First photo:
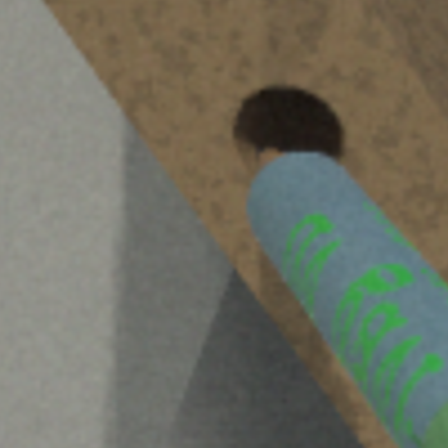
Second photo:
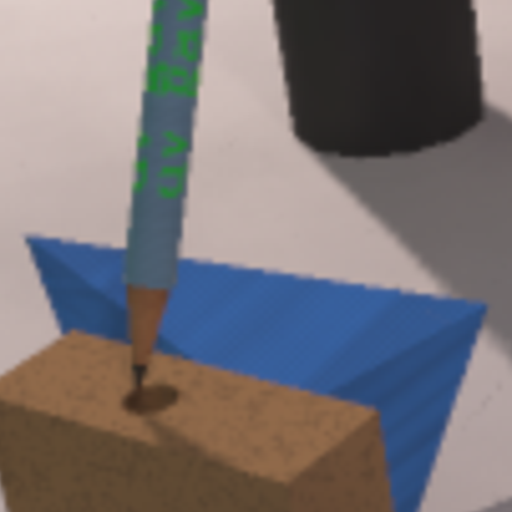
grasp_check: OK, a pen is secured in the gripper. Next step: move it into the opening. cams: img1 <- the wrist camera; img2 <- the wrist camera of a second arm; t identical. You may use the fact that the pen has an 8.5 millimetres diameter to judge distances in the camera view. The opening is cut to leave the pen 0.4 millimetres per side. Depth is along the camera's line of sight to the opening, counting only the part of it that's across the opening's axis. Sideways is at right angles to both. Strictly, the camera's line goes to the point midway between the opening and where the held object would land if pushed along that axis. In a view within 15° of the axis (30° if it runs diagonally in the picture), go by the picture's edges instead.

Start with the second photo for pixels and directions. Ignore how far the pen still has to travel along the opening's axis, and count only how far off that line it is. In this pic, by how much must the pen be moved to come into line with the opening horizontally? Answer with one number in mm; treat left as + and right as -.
-2 mm
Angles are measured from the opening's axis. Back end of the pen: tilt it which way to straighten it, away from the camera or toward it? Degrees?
Toward the camera, 14°
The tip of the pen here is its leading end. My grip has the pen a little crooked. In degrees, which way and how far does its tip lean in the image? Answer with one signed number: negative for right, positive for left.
18°
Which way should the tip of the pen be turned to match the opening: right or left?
Right
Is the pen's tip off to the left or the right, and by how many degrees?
The left, 18°
